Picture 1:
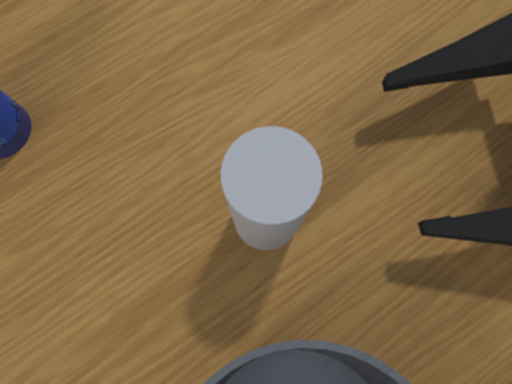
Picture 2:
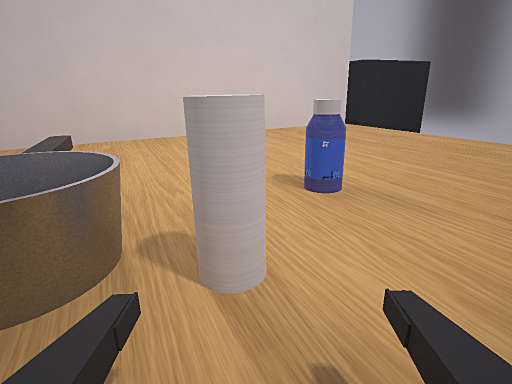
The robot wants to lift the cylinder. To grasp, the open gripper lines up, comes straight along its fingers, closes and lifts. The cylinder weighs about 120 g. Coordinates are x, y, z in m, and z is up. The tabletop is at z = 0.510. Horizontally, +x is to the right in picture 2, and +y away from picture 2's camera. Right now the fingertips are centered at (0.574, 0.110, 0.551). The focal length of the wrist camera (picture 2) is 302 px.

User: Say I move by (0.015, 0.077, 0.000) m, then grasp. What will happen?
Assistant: A finger hits the cylinder on the way in.

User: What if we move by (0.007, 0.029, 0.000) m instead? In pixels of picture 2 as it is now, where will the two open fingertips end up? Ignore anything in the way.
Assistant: (182, 255) and (371, 252)

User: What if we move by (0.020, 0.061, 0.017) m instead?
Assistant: (221, 191) and (379, 188)

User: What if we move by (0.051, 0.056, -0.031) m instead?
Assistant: (283, 279) and (432, 277)

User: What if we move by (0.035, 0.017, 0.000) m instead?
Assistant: (250, 270) and (459, 267)
